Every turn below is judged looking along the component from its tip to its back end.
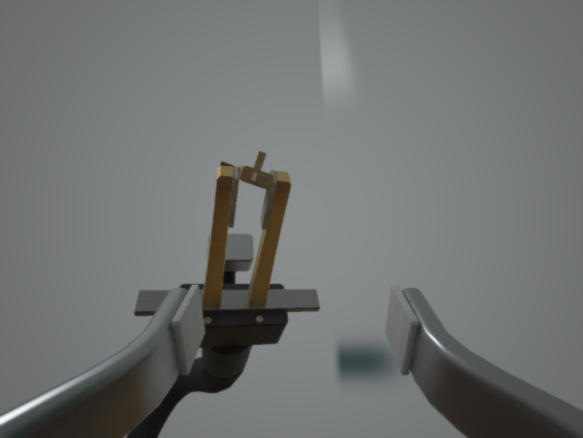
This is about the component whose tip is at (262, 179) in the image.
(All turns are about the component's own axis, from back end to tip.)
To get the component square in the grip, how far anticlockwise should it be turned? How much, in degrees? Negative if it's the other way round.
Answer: 14

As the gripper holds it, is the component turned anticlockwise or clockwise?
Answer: clockwise
